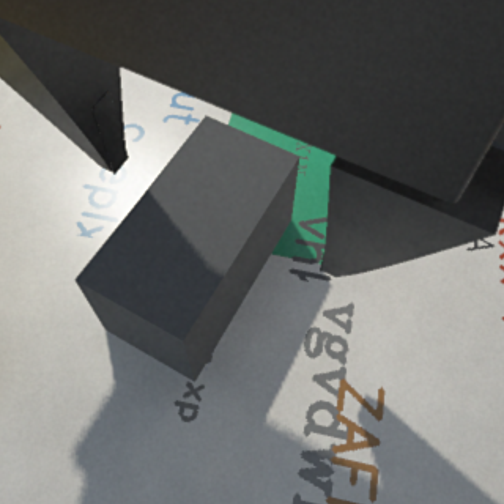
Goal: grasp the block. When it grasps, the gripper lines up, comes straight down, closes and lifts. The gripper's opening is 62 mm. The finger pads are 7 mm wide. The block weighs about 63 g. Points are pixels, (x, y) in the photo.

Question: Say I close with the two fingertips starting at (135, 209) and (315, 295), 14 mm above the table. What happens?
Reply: It's held firmly, and lifts cleanly.
